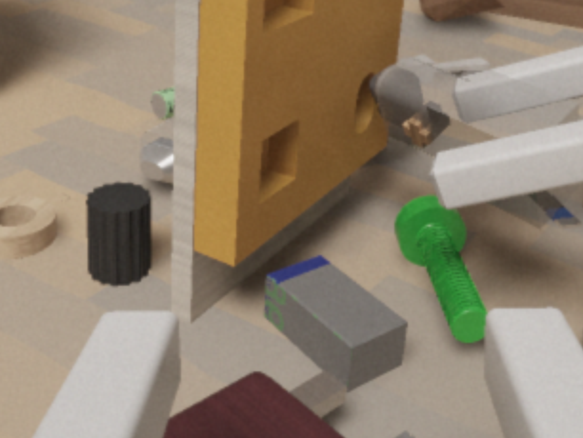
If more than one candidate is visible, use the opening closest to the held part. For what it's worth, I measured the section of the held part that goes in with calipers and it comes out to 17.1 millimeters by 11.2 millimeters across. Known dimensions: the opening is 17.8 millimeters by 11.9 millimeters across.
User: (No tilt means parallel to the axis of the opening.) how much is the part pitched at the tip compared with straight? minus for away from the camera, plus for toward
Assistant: -16°
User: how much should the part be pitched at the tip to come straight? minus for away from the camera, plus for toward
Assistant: +16°
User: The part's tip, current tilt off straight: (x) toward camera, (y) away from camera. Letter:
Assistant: y
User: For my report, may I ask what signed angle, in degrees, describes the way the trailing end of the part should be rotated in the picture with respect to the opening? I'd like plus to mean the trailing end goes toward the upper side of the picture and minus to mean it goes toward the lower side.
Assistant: +7°
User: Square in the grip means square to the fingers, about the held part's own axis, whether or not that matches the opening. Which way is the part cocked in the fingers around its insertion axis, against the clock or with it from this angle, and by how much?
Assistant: Against the clock, 22°
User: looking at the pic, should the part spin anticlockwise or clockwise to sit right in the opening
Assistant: clockwise
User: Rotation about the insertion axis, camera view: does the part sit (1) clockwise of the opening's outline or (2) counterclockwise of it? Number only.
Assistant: 2
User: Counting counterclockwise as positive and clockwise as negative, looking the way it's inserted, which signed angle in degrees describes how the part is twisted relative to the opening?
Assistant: 25°
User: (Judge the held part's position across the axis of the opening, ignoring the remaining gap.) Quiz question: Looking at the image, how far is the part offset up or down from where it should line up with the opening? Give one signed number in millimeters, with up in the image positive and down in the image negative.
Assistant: +5.3 mm
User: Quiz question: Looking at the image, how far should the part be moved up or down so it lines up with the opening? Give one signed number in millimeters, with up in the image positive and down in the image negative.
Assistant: -5.3 mm
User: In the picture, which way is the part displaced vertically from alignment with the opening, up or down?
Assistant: Up
